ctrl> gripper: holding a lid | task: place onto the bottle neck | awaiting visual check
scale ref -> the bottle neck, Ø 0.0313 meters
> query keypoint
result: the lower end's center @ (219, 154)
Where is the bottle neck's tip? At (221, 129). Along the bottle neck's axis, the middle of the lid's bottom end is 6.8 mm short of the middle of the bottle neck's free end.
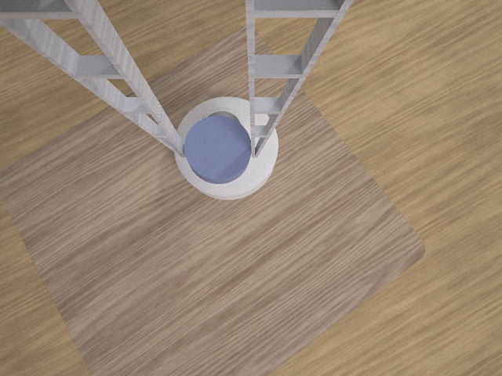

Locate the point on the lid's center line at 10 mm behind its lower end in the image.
(218, 148)
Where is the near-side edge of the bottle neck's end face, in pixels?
(229, 150)
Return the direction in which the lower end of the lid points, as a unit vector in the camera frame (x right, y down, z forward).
[-0.09, 0.20, 0.98]
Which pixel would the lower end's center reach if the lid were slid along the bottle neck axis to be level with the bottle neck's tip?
(220, 157)
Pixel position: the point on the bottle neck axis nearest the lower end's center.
(220, 125)
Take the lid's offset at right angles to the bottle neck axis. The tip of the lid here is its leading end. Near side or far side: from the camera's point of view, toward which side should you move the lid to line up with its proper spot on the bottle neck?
Far side
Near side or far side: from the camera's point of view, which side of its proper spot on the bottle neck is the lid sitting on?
Near side
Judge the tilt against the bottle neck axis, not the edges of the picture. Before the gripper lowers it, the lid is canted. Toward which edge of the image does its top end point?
Right
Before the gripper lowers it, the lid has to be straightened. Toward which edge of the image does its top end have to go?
Left
